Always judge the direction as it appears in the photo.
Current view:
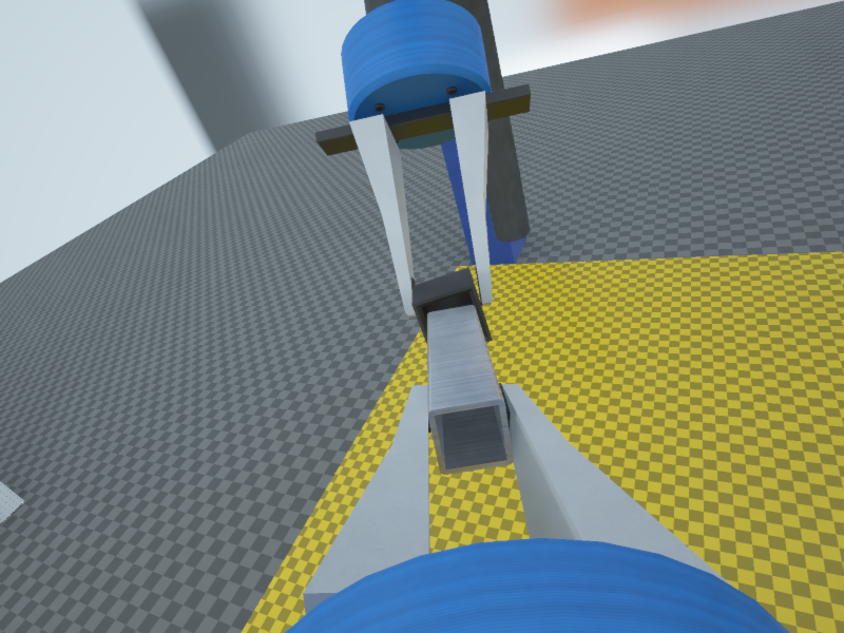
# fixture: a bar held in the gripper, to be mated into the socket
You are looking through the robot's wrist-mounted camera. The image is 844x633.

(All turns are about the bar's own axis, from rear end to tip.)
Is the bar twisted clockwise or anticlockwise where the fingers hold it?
Anticlockwise
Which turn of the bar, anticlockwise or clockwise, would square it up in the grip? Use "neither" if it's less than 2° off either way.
Clockwise
